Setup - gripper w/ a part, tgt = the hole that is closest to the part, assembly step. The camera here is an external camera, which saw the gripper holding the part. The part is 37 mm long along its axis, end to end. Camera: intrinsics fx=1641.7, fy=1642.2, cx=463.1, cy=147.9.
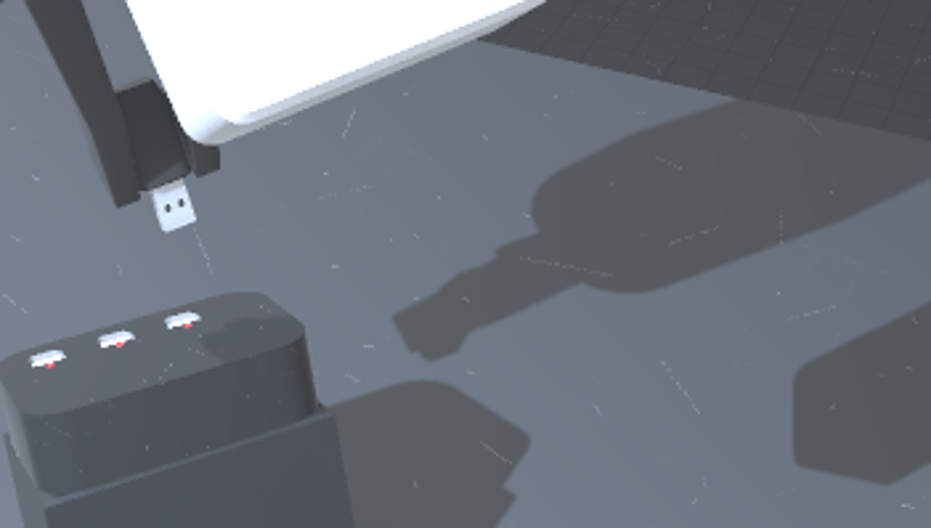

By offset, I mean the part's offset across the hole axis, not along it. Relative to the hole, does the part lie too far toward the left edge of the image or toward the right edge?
It lies too far toward the right edge.
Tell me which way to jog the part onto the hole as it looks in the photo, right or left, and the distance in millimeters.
Left, 3.8 millimeters
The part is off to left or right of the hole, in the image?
Right
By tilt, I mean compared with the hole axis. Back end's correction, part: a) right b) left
a
